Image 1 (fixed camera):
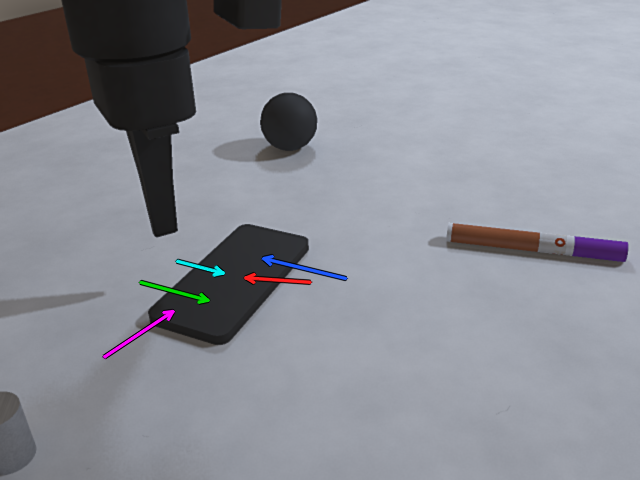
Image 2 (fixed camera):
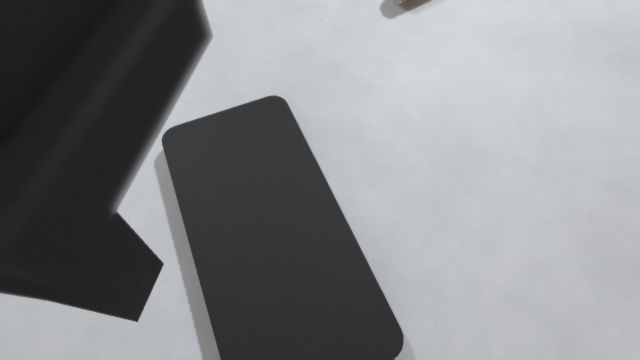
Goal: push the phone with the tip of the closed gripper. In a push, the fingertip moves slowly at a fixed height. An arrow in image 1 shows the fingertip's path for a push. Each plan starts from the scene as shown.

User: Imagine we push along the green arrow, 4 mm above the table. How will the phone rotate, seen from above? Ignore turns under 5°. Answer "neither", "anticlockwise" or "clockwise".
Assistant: anticlockwise

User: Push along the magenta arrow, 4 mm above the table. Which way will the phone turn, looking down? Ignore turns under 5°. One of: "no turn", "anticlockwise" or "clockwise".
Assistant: no turn

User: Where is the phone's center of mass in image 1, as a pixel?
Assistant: (234, 277)

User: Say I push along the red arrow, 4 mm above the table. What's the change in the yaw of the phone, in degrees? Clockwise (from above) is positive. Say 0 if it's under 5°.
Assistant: 0
